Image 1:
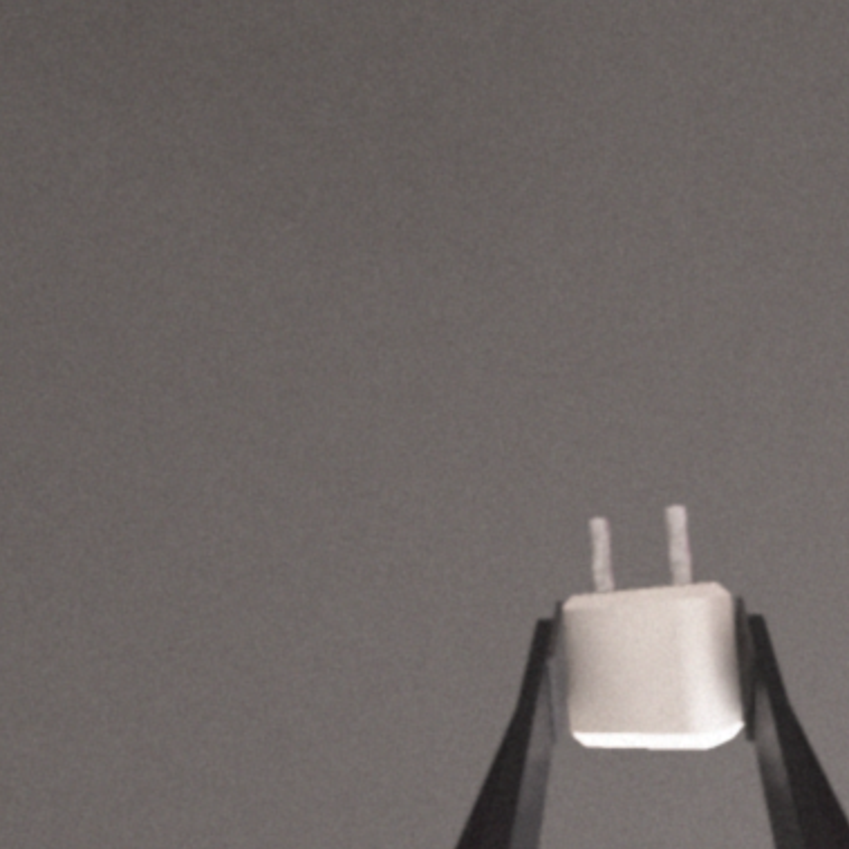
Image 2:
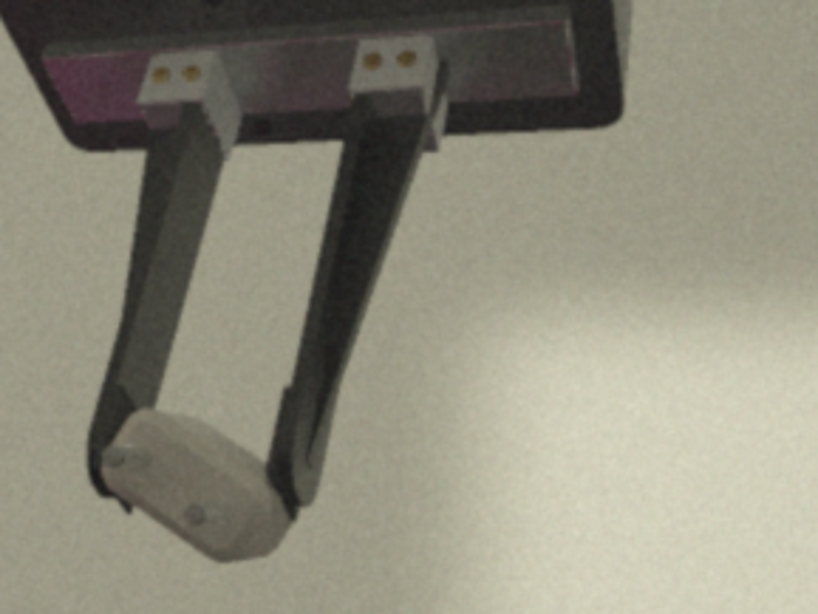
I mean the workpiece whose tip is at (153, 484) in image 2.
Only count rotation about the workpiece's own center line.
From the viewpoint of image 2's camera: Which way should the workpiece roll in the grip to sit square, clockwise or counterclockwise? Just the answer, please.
Counterclockwise

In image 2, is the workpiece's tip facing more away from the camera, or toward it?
Toward

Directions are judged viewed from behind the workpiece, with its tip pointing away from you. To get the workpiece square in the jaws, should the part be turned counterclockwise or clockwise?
Clockwise

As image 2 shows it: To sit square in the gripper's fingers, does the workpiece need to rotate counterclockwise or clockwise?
Counterclockwise

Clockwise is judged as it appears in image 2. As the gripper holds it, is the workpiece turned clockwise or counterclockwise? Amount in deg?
Clockwise, 31°
